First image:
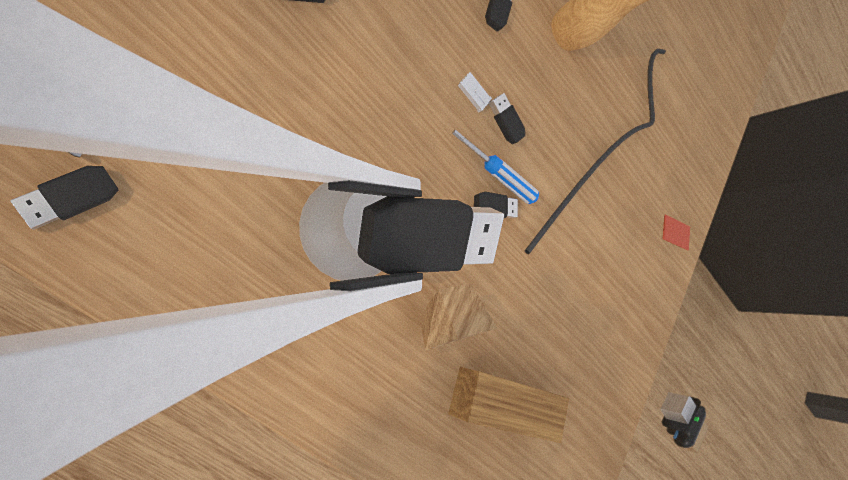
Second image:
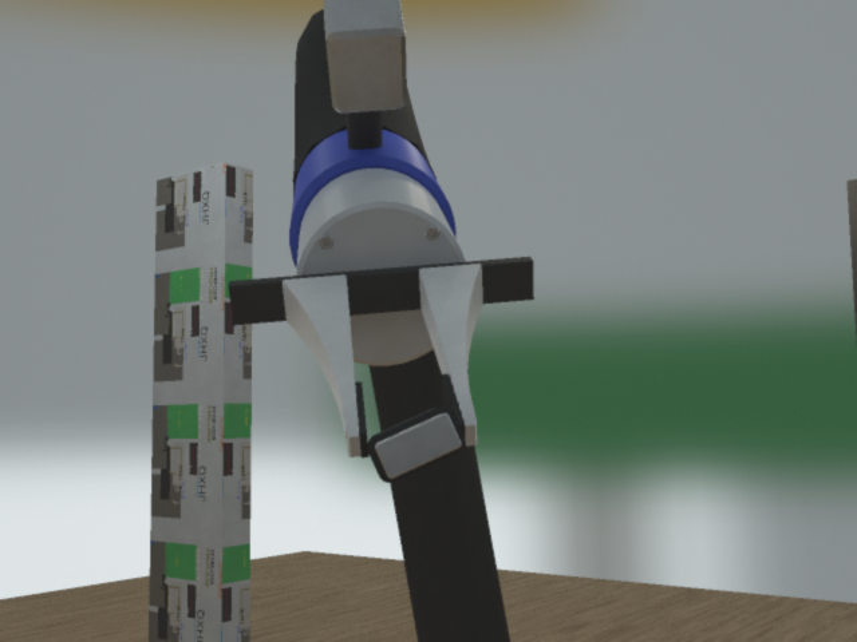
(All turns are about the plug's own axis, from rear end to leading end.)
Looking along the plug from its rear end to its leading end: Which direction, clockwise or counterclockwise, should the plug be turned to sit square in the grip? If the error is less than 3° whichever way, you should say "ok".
counterclockwise
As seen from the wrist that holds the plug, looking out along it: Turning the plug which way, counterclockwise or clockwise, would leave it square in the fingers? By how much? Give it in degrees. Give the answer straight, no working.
19° counterclockwise
